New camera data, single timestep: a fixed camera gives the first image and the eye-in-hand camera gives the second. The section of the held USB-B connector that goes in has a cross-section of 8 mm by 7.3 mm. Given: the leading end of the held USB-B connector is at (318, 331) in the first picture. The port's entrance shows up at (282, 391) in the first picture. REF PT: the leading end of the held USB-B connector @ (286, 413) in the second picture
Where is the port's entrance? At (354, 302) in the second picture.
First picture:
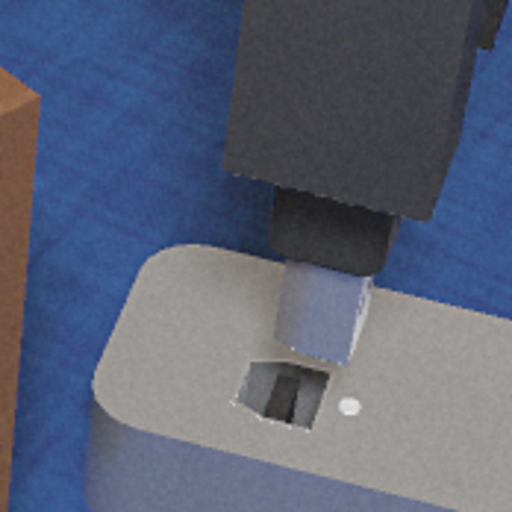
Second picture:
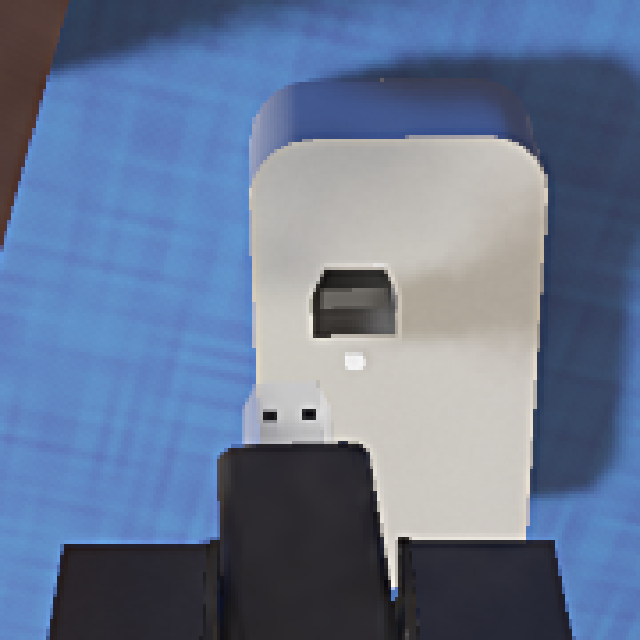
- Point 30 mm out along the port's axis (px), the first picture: (320, 147)
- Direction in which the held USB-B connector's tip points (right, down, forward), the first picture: [-0.13, 0.78, 0.62]
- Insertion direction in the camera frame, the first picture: [-0.12, 0.75, 0.65]
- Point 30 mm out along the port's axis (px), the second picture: (366, 479)
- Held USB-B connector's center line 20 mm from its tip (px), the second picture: (299, 545)
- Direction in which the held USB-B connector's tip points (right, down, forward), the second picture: [-0.08, -0.55, 0.83]
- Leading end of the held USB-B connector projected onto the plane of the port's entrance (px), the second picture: (286, 333)
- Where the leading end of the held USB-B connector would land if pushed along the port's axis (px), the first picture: (299, 446)
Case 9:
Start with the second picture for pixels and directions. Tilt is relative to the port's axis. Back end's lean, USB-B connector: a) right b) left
a
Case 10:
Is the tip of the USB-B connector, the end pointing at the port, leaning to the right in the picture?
No
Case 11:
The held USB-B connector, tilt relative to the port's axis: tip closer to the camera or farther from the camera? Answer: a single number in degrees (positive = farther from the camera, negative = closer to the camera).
0
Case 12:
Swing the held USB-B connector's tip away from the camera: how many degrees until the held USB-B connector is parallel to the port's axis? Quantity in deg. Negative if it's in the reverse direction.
0
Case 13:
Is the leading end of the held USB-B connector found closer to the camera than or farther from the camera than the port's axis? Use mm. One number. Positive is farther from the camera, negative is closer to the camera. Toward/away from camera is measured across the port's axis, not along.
3.3
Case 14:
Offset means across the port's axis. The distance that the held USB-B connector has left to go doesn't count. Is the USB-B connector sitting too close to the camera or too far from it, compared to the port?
Too far
